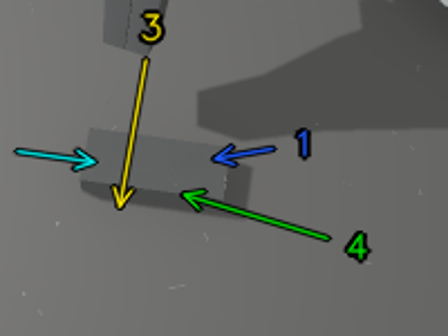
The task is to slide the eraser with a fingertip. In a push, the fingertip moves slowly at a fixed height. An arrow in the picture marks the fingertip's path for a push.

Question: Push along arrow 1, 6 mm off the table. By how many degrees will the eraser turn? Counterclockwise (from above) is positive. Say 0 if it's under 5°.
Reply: 0
